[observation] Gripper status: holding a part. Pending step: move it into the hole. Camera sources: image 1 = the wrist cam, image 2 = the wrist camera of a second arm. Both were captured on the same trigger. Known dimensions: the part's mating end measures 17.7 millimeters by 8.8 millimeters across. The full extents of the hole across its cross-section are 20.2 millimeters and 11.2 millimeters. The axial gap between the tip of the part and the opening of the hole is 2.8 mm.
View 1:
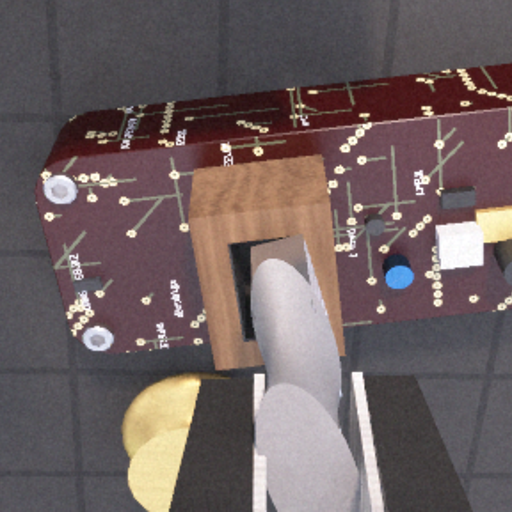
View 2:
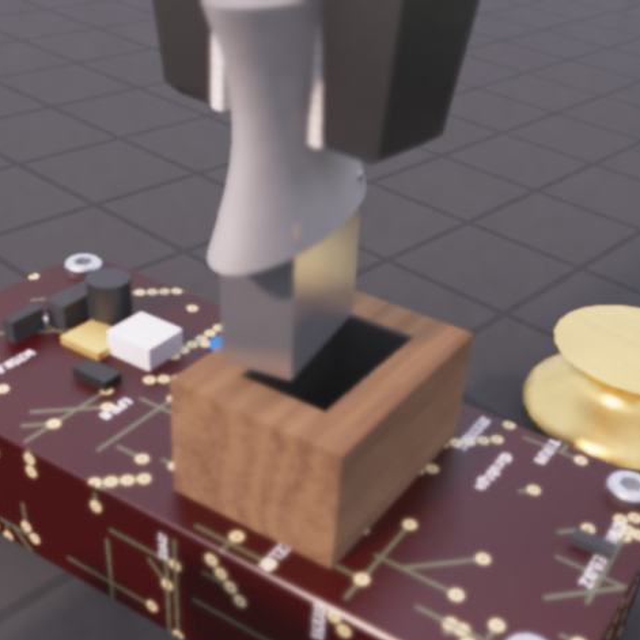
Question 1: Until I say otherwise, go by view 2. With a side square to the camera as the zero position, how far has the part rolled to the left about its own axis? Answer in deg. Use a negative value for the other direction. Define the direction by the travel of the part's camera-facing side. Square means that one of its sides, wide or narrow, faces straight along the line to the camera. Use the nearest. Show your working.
Across its tip, its midline runs from (259, 329) to (322, 346)
Square to the camera, that would run from (255, 336) to (325, 338)
So it's rolled about 25° to the left
So: 25

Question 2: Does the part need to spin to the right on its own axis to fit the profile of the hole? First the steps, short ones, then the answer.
Across its tip, its midline runs from (259, 329) to (322, 346)
Matched to the hole, that would run from (262, 326) to (319, 348)
So it's rolled about 9° to the right
So: No

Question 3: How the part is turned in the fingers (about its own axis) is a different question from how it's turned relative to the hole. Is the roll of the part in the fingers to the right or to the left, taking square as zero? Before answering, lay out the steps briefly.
Across its tip, its midline runs from (259, 329) to (322, 346)
Square in the fingers, that would run from (264, 325) to (317, 350)
So it's rolled about 15° to the right
So: Right

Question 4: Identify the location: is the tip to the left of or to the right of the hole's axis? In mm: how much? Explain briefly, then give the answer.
Tip at (290, 337), hole at (331, 355)
Gap along the axis ≈ 2.8 mm
Pushed straight in, it lands at (289, 357)
Its miss has a component of 41.7 px to the left
Scale that way ≈ 8.23 px/mm
Offset = 41.7 / 8.23 = 5.1 mm
So: 5.1 mm left

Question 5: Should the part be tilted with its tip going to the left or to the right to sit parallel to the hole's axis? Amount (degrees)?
1 deg left

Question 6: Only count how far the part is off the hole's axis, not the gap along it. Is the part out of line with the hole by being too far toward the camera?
Yes
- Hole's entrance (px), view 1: (270, 290)
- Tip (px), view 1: (290, 280)
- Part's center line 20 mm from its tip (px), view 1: (299, 365)
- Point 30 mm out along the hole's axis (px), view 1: (275, 426)
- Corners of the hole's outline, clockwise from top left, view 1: (229, 245), (297, 237), (308, 333), (245, 340)
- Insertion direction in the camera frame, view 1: [-0.04, -0.40, 0.92]
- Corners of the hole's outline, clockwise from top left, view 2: (244, 375), (336, 309), (410, 337), (324, 409)
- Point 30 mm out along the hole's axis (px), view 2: (350, 111)
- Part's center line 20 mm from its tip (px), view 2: (295, 176)
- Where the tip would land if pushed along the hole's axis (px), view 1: (289, 270)

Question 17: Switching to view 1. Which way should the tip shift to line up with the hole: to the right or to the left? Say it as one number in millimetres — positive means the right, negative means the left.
-3.5

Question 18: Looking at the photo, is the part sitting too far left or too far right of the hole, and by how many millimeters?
Too far right, 3.5 mm

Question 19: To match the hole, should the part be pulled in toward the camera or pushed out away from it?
Pushed out

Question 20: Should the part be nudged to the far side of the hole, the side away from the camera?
Yes
